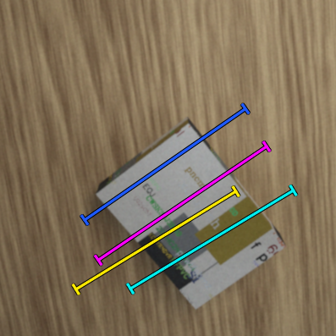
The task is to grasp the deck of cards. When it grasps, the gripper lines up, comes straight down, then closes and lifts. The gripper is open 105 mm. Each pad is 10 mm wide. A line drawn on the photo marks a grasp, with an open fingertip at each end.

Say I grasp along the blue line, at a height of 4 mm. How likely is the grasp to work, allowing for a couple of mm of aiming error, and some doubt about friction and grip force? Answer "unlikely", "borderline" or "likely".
likely
